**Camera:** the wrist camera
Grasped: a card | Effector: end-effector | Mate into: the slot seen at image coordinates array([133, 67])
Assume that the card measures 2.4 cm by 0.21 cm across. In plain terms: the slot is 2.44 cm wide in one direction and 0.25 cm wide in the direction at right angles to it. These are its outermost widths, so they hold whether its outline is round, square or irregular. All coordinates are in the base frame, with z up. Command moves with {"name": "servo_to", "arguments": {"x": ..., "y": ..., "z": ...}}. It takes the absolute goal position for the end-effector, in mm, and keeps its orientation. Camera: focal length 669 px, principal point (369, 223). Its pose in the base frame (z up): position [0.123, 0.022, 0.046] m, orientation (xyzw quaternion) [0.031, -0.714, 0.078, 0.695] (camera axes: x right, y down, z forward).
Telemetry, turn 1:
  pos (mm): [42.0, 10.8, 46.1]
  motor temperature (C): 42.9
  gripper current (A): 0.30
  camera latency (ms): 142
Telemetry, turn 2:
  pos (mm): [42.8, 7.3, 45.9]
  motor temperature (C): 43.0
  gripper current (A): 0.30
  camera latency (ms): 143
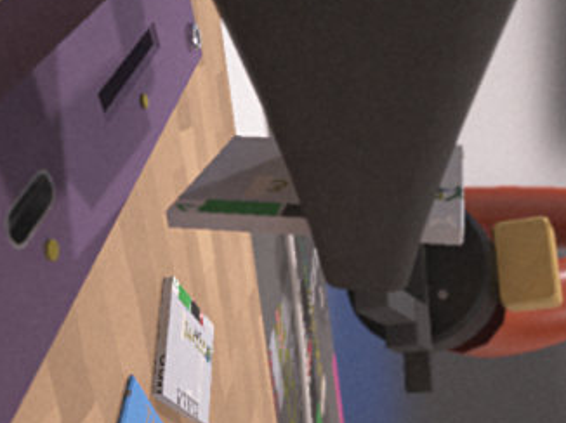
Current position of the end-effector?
[42.8, 7.3, 45.9]
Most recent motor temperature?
43.0 C
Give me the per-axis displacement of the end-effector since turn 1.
[0.8, -3.5, -0.2]
